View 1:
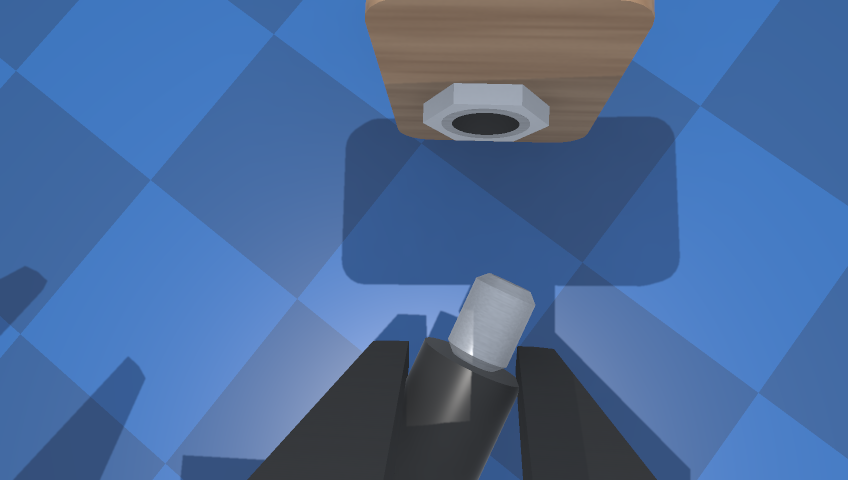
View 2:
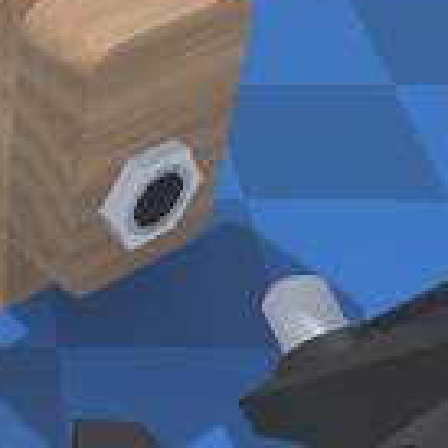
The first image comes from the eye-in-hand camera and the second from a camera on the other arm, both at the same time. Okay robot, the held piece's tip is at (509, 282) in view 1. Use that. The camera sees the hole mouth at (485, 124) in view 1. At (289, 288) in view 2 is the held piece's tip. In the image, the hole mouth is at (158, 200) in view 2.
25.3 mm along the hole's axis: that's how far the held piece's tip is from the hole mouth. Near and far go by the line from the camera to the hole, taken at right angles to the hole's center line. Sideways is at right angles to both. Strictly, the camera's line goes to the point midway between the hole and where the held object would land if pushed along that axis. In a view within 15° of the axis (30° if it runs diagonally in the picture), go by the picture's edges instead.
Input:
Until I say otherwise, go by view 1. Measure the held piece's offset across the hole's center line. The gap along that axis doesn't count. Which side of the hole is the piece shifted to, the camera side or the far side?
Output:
The far side, 3.4 mm.
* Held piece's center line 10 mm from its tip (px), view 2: (316, 339)
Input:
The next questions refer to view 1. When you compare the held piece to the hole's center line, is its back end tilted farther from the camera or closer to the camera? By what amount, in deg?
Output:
8 degrees farther
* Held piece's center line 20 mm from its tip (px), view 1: (457, 394)
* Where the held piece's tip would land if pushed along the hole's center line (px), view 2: (176, 204)
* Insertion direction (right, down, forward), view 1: [0.04, -0.99, 0.16]
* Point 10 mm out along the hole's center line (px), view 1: (483, 184)
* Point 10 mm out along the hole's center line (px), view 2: (201, 232)
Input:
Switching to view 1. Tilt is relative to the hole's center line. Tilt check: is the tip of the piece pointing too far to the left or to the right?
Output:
right
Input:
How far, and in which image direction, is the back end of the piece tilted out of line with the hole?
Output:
23° to the left
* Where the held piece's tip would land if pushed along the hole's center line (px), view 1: (513, 131)
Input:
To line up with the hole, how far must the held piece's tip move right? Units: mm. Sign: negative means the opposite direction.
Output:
-4.6
